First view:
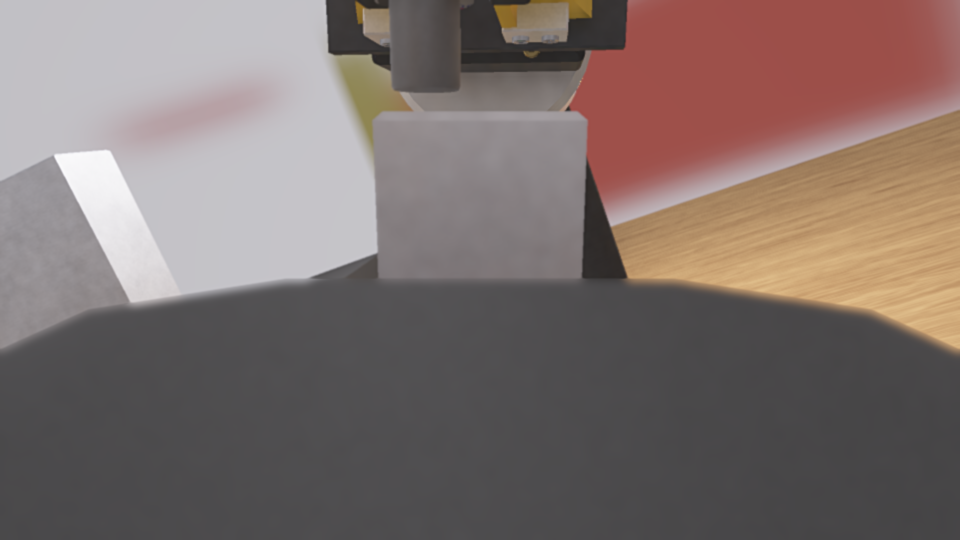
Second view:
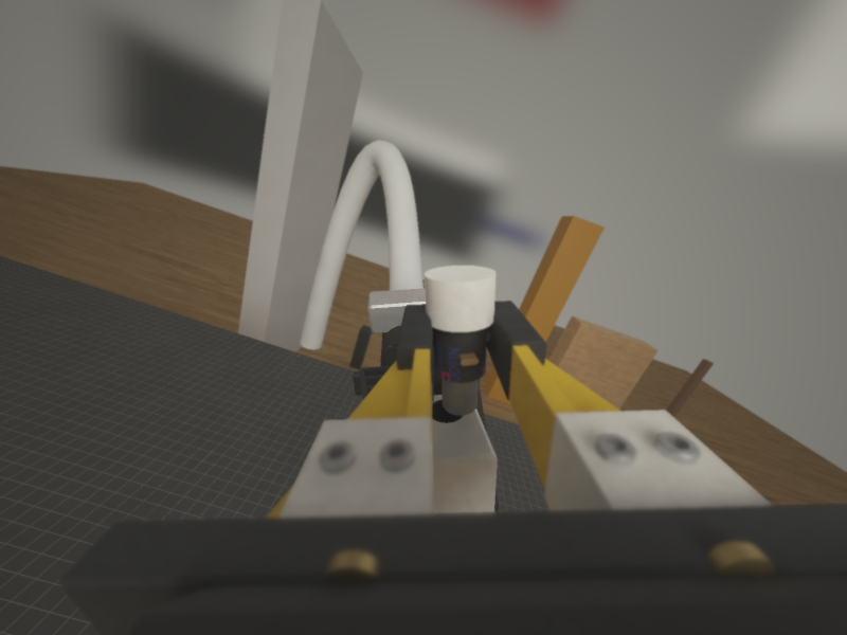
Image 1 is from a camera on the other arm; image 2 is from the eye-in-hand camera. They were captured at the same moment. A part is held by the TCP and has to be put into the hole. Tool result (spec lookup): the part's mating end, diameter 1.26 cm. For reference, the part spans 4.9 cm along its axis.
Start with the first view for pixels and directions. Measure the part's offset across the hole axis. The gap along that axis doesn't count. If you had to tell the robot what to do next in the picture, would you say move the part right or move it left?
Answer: I'd say move it right.
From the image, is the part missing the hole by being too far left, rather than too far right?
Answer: Yes
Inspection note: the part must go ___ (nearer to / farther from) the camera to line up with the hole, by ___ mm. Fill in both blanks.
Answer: Nearer to, 3.5 mm
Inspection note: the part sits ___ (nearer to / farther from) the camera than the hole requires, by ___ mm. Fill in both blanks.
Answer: Farther from, 3.5 mm
